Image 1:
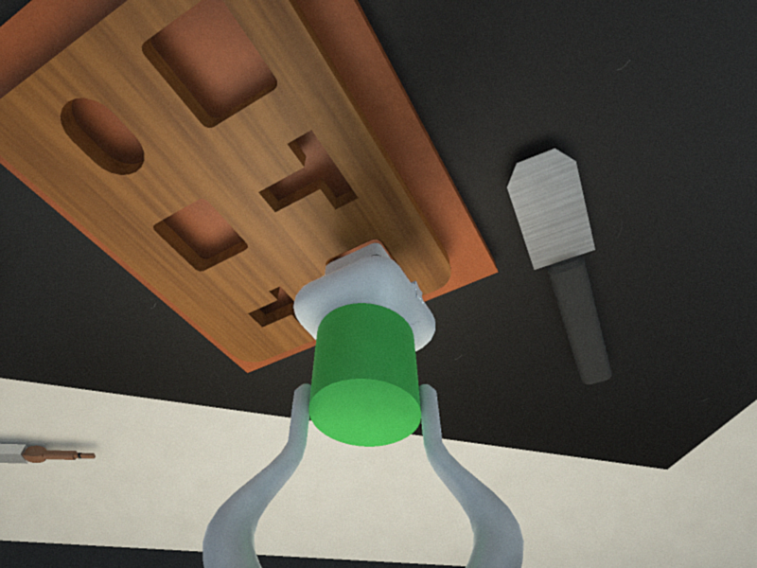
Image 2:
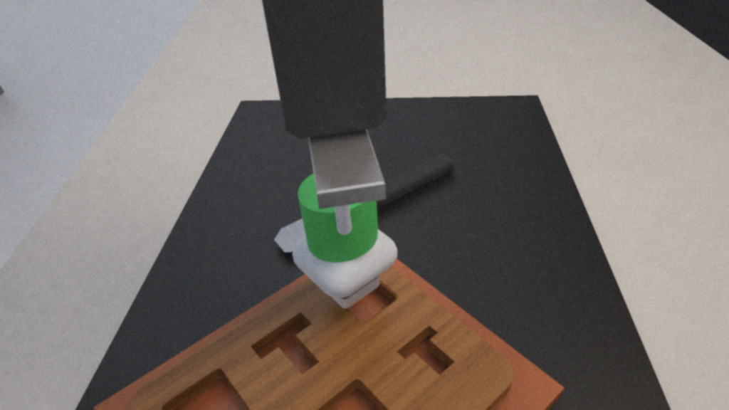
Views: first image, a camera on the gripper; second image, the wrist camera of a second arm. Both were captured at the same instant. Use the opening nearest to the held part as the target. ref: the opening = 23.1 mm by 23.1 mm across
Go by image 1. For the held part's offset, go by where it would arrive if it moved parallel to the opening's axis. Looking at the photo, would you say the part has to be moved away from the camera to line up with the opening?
Yes
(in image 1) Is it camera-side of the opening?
Yes.
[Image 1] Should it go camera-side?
No.
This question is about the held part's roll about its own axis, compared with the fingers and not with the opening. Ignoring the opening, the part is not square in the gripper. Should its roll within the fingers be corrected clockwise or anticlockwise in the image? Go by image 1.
Clockwise
